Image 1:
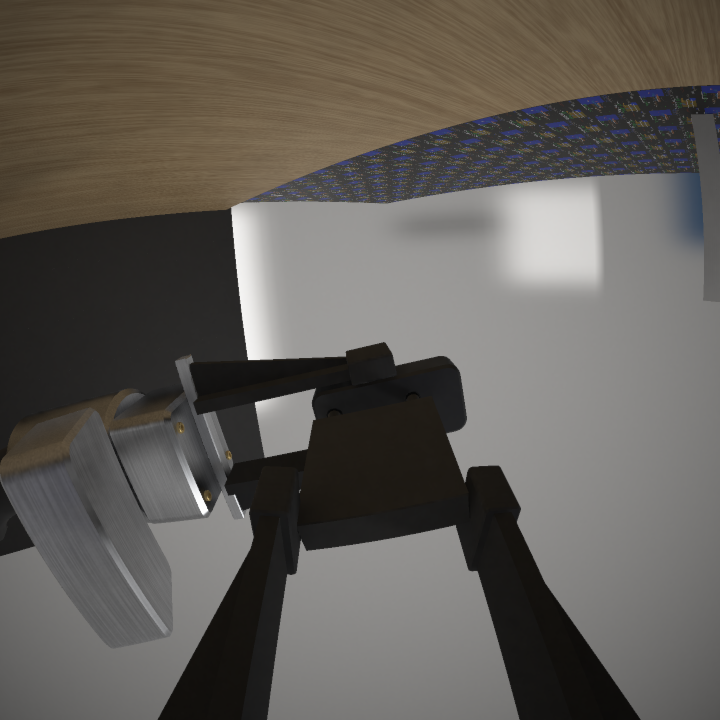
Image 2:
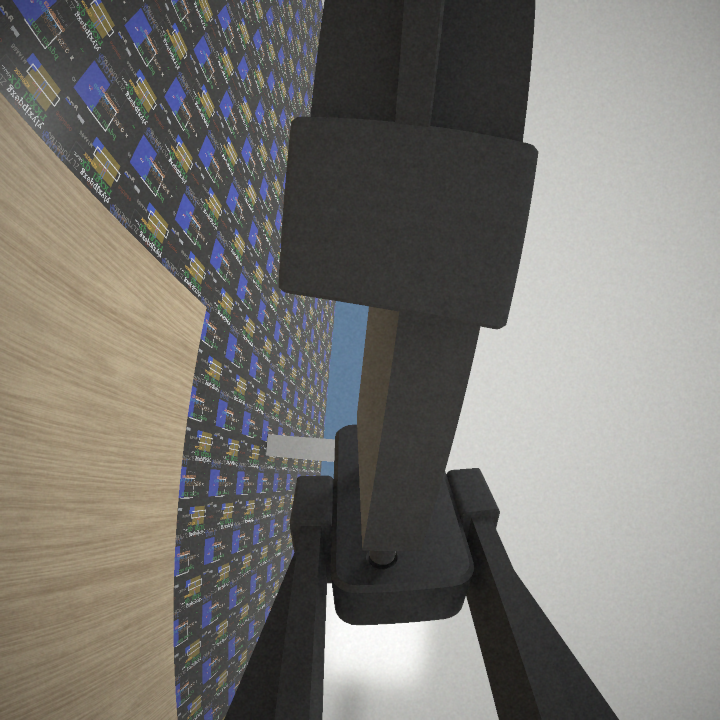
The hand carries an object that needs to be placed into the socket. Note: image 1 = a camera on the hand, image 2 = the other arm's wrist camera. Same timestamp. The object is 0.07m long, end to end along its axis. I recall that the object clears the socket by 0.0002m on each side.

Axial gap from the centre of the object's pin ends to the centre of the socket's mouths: 0.6 mm

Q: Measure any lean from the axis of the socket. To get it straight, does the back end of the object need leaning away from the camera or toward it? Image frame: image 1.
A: Toward the camera

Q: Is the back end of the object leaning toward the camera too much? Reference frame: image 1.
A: No
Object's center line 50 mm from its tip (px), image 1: (380, 482)
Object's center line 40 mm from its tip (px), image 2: (401, 357)

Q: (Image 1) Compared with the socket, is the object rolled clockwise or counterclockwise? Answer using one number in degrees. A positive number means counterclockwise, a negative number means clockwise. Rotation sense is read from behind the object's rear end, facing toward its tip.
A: 0
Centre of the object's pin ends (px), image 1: (373, 407)
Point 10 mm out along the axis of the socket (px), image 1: (374, 416)
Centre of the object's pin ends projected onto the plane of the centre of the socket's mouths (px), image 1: (373, 407)
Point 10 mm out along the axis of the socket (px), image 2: (377, 475)
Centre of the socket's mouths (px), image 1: (373, 407)
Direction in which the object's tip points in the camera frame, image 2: [-0.10, 0.91, 0.40]
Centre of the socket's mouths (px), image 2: (377, 505)
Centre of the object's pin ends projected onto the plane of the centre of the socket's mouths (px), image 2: (377, 505)
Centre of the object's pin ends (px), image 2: (377, 503)

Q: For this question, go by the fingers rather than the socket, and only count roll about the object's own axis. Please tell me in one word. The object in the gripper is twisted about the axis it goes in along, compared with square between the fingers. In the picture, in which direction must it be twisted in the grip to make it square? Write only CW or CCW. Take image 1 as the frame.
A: CW
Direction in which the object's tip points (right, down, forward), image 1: [-0.01, -0.34, 0.94]
